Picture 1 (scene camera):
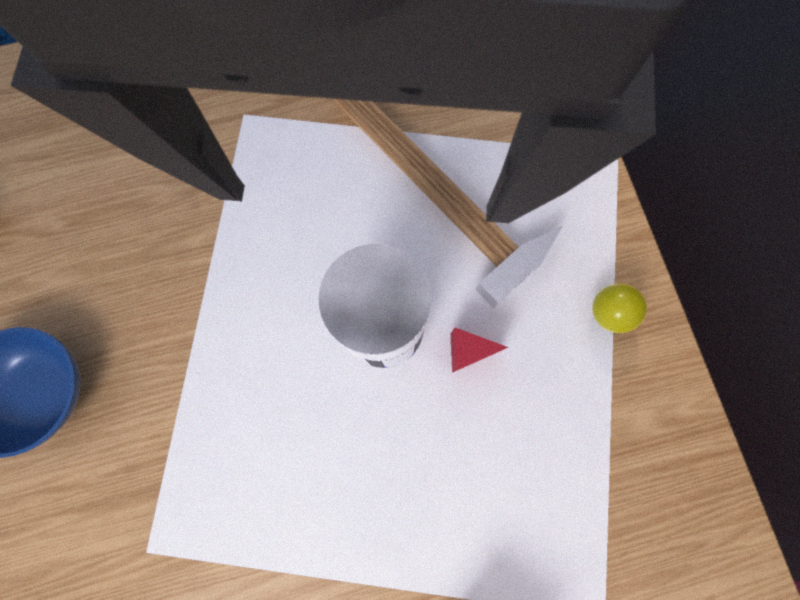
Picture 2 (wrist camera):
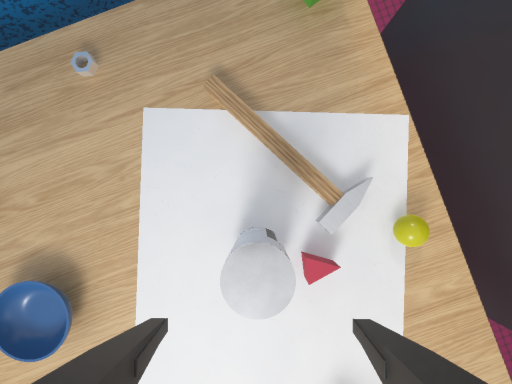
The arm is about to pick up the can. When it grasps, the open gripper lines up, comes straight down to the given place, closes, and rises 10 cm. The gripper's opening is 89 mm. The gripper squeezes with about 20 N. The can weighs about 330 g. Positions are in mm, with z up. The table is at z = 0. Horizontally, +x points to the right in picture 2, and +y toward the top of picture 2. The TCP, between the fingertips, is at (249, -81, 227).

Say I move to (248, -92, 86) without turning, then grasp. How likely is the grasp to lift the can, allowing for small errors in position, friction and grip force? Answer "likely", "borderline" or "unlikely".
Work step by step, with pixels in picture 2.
Open fingertips: (213, 268) and (302, 268)
Their height above the table: 86 mm
Way in: clear.
The fingers overlap it by 36 mm from their tips.
Width at the pads: 65 mm
Once gripped, the pads press on it head-on.
Weight: about 330 g
Center of mass: (258, 263), 2 mm horizontally from the middle of where it's gripped
The pads can hold that.
Answer: likely
